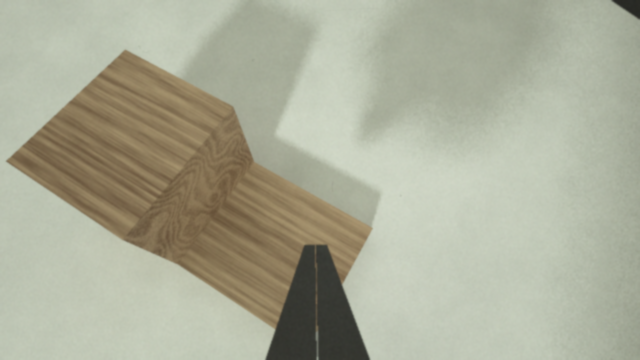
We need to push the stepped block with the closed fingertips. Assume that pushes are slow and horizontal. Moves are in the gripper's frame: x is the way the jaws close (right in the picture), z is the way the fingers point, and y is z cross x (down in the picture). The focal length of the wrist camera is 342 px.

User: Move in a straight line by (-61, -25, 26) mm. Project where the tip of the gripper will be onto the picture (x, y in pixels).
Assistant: (158, 162)

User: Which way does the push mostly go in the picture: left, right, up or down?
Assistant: left

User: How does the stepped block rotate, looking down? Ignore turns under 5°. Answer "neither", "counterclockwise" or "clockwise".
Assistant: neither

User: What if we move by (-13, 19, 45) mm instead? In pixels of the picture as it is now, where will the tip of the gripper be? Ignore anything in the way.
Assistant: (289, 229)

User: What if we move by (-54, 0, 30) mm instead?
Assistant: (187, 213)

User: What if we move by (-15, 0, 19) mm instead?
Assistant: (277, 225)

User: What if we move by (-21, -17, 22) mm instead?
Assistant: (261, 183)
